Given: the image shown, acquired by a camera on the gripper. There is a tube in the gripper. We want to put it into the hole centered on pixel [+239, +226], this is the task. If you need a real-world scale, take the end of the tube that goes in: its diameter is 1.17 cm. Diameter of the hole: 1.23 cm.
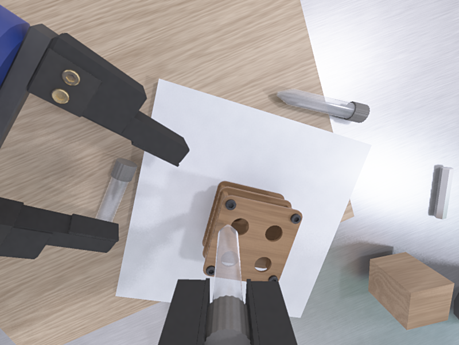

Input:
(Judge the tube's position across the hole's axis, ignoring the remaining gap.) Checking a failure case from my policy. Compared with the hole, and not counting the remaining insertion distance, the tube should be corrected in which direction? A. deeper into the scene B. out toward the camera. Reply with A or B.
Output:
A
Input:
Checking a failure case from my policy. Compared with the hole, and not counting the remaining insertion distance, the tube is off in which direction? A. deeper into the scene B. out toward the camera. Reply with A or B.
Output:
B
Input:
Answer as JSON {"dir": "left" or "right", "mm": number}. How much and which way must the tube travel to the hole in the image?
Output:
{"dir": "right", "mm": 7.2}
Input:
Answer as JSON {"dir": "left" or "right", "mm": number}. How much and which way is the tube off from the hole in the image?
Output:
{"dir": "left", "mm": 7.2}
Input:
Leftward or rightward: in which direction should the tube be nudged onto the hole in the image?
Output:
Rightward
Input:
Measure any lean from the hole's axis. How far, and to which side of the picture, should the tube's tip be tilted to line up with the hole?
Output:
7.5° to the left
